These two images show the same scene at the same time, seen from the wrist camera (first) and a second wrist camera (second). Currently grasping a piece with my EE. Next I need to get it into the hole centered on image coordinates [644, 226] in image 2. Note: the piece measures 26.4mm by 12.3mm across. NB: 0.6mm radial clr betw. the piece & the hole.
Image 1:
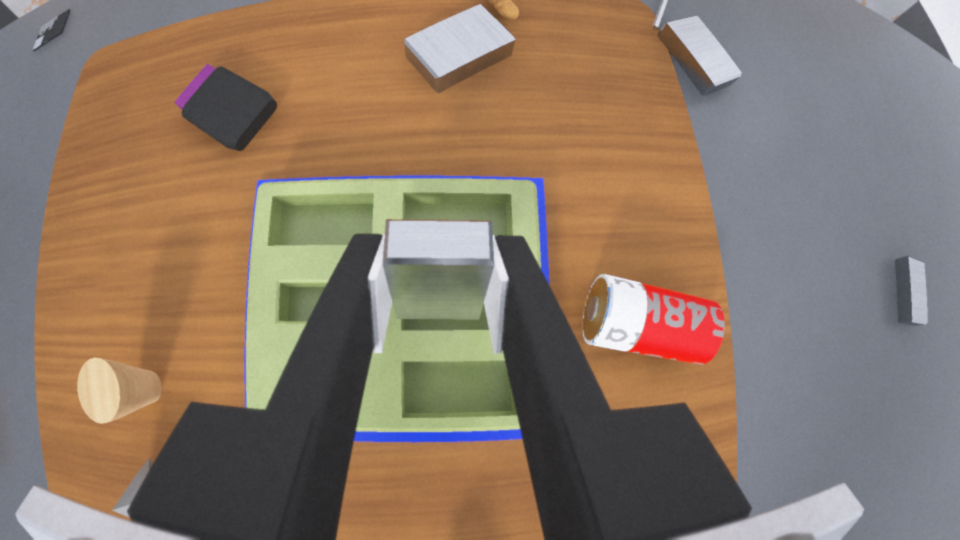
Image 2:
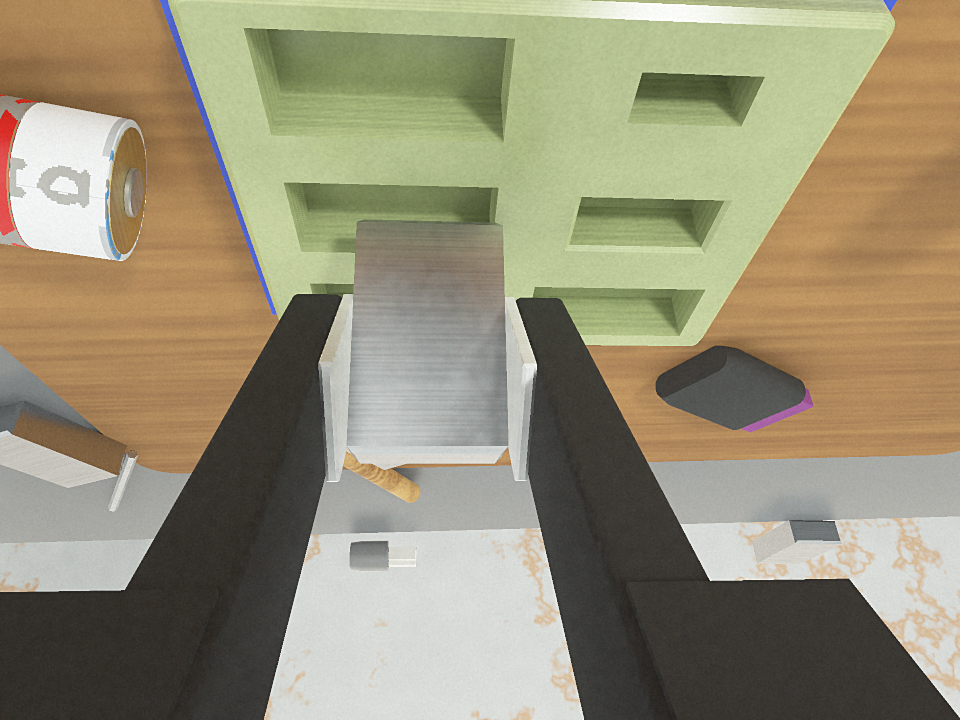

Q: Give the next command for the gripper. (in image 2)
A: Tilt the piece's rear end 2.5 degrees to the right and 14.0 degrees nearer to the camera, pivoting on its tip. Move the piece 41.2 mm to the right and 8.7 mm further from the camera. Then guide it straight in.
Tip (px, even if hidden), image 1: (438, 302)
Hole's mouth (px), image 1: (315, 301)
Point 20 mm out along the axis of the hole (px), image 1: (297, 294)
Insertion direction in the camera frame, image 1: [-0.08, 0.17, 0.98]
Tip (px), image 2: (430, 233)
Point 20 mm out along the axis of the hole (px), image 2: (661, 309)
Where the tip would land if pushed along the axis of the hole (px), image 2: (430, 220)
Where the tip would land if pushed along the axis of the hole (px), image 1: (438, 303)
